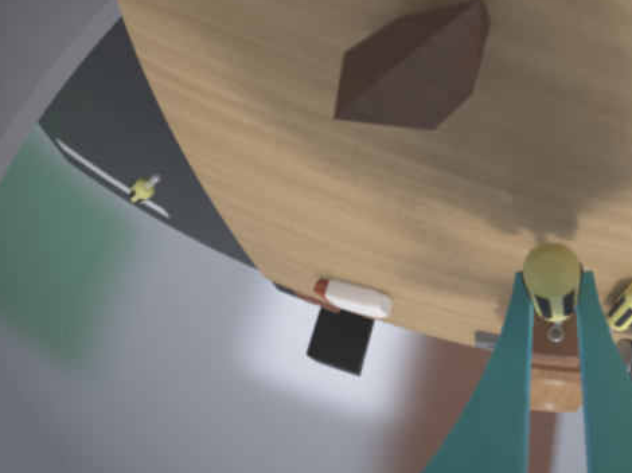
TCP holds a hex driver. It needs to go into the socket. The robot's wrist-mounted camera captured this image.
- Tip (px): [558, 321]
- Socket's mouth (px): [555, 333]
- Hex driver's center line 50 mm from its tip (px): [554, 295]
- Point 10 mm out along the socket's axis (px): [555, 328]
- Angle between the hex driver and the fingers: 55.2°
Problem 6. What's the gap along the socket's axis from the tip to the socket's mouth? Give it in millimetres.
Hard to tell from nearly end-on: roughly 25 to 47 mm. A side view would settle it.
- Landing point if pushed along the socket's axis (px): [558, 338]
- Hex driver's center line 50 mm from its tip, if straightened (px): [557, 277]
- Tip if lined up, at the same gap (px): [555, 315]
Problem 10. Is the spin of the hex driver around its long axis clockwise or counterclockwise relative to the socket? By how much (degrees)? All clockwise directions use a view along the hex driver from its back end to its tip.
Unclear from this view: somewhere between 25.0° clockwise and 14.0° counterclockwise. A closer look or another angle would help.
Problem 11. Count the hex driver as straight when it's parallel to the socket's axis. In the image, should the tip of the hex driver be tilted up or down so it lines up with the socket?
down
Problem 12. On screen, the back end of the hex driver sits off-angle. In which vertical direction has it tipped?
Down
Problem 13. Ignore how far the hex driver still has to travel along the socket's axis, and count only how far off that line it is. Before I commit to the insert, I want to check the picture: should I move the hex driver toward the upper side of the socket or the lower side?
Move it toward the upper side in the picture.
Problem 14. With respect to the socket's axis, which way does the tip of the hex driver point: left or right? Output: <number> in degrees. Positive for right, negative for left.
0.7
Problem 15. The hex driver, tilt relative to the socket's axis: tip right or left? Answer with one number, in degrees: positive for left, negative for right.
-0.7
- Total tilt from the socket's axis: 6.2°
